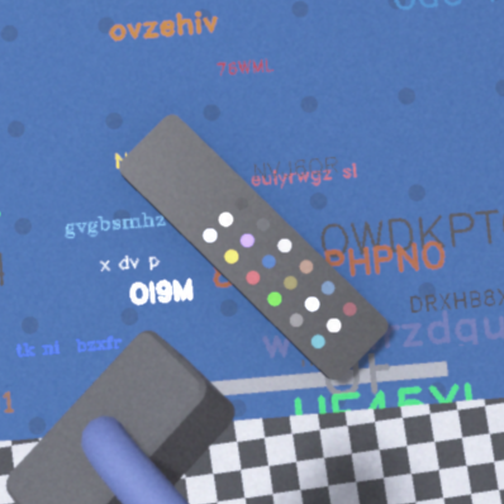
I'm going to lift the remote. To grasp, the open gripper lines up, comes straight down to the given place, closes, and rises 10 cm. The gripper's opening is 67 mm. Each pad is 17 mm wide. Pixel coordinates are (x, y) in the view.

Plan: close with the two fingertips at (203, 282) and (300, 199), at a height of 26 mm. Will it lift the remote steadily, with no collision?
No.
